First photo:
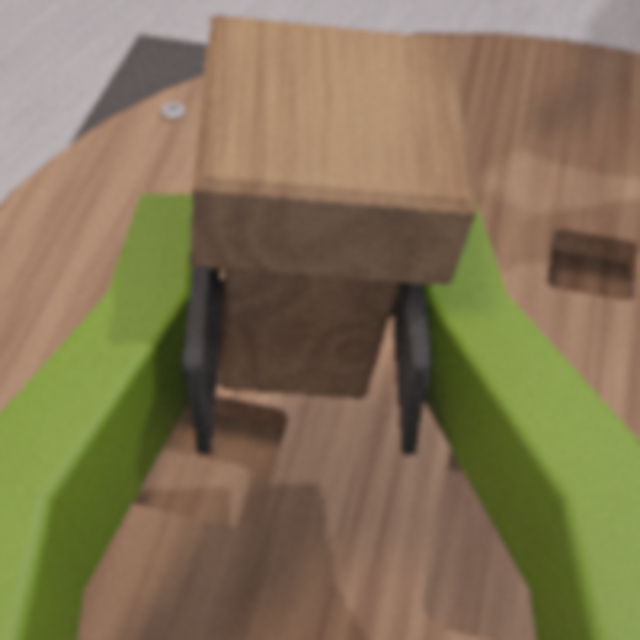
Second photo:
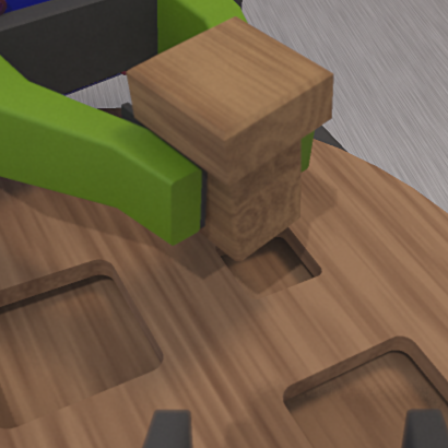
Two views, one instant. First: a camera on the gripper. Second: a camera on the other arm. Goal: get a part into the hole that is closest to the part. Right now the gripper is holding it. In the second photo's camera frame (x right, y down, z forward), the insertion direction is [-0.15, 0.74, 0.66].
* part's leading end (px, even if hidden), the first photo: x=293, y=335
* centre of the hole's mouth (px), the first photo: x=204, y=453
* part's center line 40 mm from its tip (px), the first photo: x=333, y=113
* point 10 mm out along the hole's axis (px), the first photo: x=199, y=416
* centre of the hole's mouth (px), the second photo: x=268, y=258
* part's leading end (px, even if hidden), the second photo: x=241, y=217
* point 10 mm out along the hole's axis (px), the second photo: x=271, y=232
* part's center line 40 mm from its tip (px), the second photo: x=231, y=76
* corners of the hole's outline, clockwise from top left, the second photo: x=211, y=244, x=283, y=220, x=325, y=273, x=251, y=302
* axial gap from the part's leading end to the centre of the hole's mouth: 25.6 mm
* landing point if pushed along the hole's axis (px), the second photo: x=235, y=290
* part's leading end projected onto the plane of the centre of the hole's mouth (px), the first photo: x=294, y=439
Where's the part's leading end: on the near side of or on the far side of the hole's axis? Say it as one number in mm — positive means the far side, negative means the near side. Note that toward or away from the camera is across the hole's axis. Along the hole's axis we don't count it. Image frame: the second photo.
-12.0
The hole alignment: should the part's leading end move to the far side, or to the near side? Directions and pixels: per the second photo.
far side
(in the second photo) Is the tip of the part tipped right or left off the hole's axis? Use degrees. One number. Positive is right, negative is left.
6
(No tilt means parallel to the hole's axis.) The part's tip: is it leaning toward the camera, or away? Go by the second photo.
away
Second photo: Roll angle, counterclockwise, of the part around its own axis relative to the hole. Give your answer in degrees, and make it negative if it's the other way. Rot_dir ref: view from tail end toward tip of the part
14
